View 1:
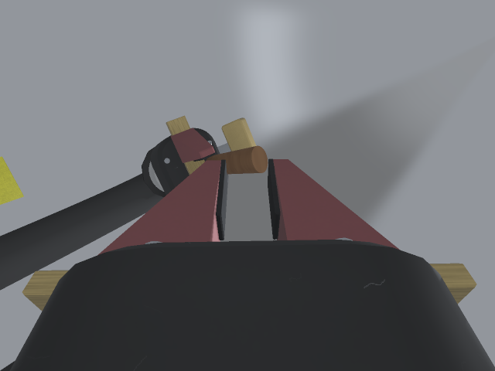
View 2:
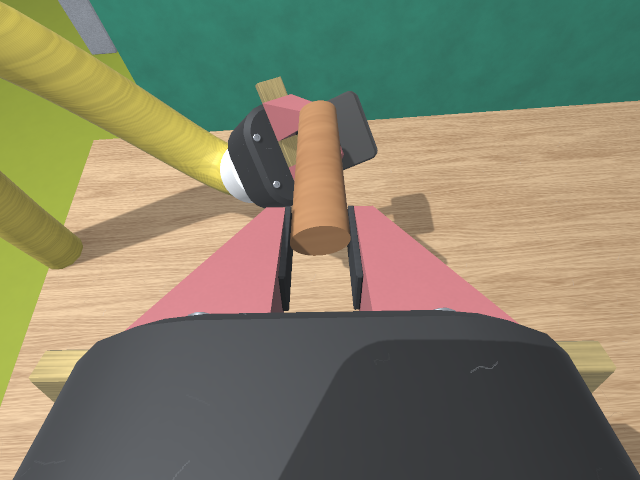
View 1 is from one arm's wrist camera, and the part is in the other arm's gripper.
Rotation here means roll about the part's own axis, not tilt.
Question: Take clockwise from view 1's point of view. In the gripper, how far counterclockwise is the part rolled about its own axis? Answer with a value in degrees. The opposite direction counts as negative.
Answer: -9.8
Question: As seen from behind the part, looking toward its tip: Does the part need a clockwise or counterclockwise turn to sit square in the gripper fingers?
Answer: clockwise
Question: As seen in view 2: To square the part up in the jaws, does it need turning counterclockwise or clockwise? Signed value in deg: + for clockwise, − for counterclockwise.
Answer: 9.8
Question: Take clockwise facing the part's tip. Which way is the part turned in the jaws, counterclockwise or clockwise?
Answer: clockwise
